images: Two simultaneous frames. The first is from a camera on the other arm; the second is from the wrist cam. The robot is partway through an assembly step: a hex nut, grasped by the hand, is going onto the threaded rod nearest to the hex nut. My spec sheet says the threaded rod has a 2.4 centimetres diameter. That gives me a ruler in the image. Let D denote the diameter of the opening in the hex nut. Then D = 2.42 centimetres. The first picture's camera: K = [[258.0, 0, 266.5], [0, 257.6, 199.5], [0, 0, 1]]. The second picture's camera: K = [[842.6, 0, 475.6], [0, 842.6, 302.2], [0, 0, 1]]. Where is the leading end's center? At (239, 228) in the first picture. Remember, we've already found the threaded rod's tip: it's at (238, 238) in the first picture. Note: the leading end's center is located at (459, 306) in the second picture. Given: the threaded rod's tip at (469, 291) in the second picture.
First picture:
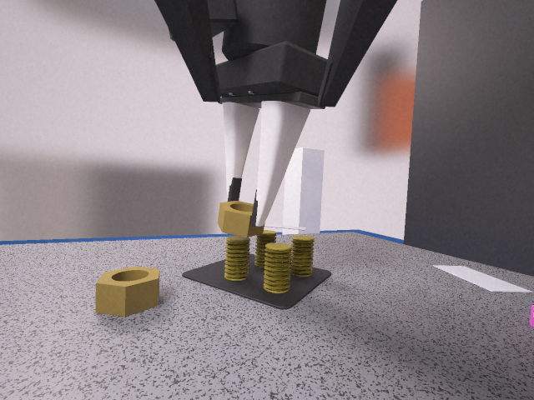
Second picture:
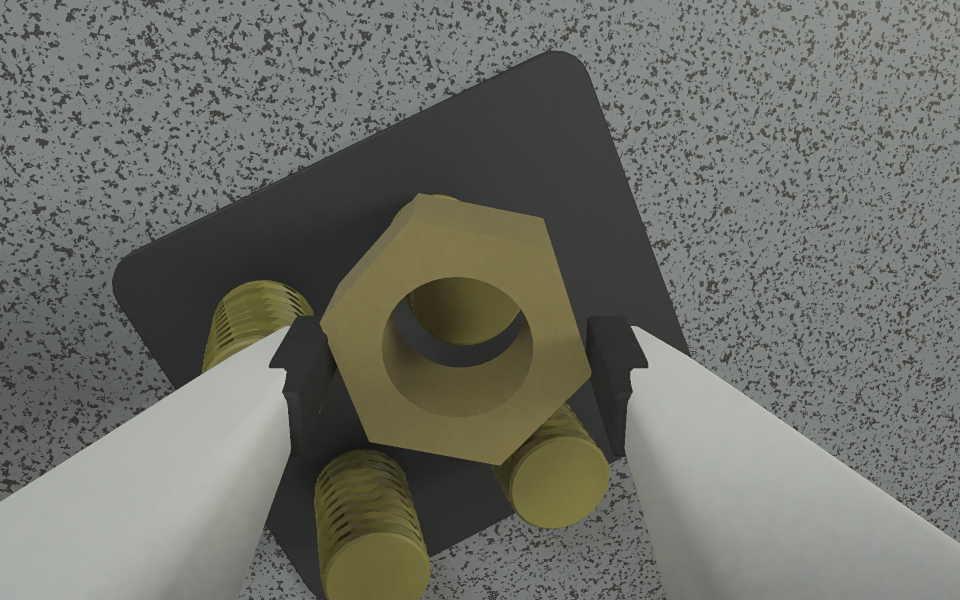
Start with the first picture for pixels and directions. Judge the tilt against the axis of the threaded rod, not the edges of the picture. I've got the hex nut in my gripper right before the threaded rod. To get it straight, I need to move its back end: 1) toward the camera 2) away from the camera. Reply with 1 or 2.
2
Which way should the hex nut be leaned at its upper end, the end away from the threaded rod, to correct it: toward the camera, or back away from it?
Back away from it
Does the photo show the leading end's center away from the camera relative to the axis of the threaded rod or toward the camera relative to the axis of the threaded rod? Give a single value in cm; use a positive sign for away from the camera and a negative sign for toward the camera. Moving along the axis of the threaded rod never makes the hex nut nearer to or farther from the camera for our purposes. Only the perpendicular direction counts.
-0.4
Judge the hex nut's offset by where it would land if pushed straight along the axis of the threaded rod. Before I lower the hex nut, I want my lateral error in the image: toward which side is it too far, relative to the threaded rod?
The right.
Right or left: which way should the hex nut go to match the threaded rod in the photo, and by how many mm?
Left, 1 mm
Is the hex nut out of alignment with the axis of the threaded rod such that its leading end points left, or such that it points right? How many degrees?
6.0° left
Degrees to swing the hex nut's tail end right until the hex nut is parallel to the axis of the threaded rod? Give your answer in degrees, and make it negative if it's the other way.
-6.0
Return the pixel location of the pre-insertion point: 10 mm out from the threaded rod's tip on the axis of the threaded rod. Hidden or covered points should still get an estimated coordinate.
(238, 227)
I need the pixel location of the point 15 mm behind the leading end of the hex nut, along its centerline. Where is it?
(242, 213)
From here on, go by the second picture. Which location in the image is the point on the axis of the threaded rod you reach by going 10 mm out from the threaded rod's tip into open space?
(480, 308)
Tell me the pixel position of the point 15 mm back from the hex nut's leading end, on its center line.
(458, 336)
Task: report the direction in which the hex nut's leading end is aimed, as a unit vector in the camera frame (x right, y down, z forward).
[0.00, -0.33, 0.94]
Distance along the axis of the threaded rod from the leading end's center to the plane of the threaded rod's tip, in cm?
1.0 cm
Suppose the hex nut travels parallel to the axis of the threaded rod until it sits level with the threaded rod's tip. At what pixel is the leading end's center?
(448, 289)
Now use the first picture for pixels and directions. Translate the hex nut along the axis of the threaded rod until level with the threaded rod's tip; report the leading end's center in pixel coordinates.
(239, 238)
